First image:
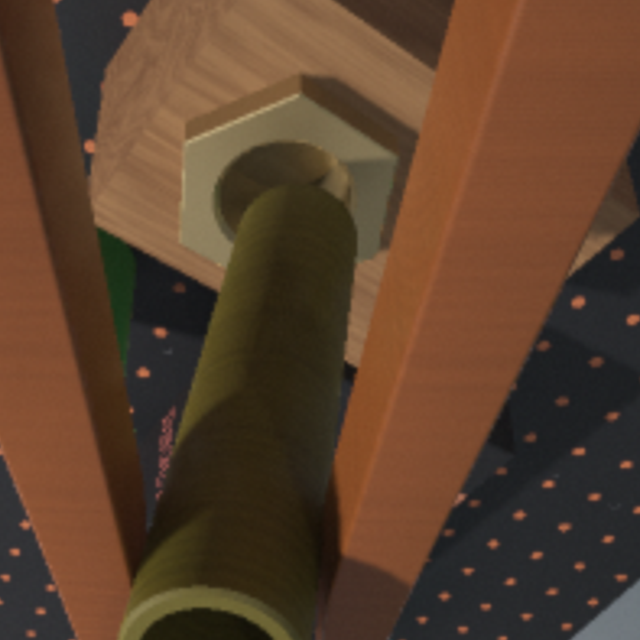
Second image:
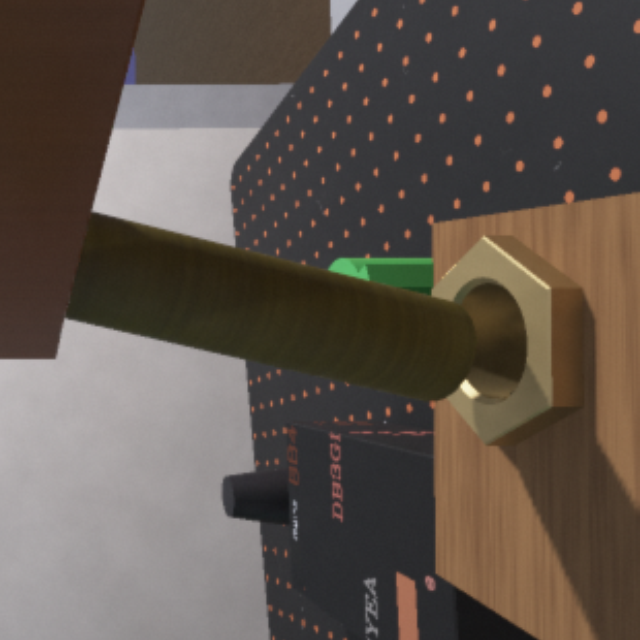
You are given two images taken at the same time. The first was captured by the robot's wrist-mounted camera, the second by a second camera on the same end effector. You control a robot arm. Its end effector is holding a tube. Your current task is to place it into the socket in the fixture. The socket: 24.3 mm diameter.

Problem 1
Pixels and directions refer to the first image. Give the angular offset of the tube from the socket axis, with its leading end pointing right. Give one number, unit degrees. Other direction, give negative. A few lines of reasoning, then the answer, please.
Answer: Leading end at (297, 242)
50 mm back along its center line: (267, 385)
If it were straight, that would be at (297, 452)
The difference has a component of 29.5 px left
At about 6.57 px/mm, that's 29.5 / 6.57 = 4.5 mm
Its tail end leans asin(4.5 / 50) = 5° that way, so its leading end points right
Answer: +5
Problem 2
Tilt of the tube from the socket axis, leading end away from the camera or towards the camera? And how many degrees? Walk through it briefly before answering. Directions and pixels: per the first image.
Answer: Leading end at (297, 242)
50 mm back along its center line: (267, 385)
If it were straight, that would be at (297, 452)
The difference has a component of 57.7 px towards the camera
At about 4.53 px/mm, that's 57.7 / 4.53 = 12.7 mm
Its tail end leans asin(12.7 / 50) = 15° that way, so its leading end points away from the camera
Answer: 15° away
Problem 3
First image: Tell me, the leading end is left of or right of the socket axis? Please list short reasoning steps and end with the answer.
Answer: Leading end at (297, 242), socket at (284, 203)
Gap along the axis ≈ 10.7 mm
Pushed straight in, it lands at (297, 204)
Its miss has a component of 12.5 px right
Scale that way ≈ 5.44 px/mm
Offset = 12.5 / 5.44 = 2.3 mm
Answer: right
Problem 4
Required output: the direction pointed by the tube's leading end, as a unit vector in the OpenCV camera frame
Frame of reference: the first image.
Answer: [0.16, -0.65, 0.74]
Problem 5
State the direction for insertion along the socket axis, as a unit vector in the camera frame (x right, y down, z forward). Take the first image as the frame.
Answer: [0.05, -0.83, 0.56]
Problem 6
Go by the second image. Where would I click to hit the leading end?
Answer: (435, 350)
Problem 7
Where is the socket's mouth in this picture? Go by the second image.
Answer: (483, 340)
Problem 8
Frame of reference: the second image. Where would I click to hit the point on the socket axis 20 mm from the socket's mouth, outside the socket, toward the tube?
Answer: (387, 340)
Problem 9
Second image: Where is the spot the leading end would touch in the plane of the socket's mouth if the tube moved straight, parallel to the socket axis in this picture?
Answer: (486, 350)
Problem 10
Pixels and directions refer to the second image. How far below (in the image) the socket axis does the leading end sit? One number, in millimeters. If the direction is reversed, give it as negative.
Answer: +2.1
